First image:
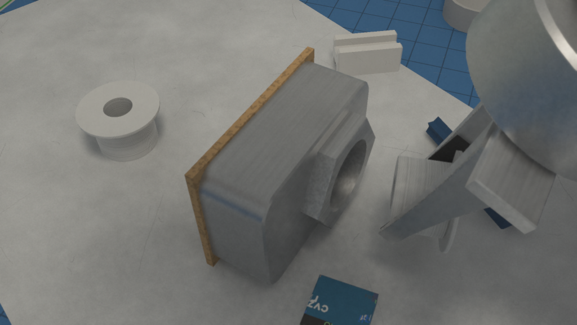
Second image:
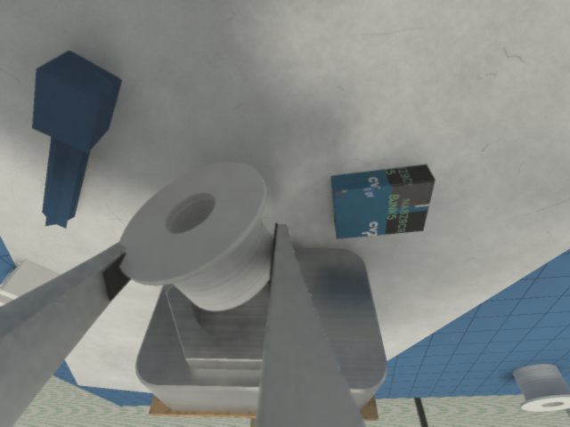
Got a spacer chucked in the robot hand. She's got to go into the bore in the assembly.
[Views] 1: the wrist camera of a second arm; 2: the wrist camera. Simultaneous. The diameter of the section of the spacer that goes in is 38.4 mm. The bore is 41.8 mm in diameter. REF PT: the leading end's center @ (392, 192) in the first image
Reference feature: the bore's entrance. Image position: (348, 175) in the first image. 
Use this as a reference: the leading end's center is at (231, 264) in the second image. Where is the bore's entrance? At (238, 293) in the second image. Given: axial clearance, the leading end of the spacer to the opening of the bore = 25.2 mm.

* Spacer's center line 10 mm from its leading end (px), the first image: (412, 195)
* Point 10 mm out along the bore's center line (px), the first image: (365, 183)
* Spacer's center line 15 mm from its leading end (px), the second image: (212, 240)
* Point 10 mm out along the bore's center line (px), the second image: (235, 281)
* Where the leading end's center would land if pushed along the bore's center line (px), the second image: (238, 297)
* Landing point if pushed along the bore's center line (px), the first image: (348, 173)

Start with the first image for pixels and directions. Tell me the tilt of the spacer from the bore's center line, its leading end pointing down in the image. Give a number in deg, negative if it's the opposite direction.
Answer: +15

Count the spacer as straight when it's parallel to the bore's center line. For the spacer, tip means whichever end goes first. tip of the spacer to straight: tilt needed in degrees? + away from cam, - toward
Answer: +13°

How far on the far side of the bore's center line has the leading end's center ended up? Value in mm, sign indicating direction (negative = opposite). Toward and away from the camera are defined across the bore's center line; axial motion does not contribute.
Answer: -1.9

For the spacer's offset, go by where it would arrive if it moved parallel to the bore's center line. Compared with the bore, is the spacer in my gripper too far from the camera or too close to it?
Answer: It's too close to the camera.
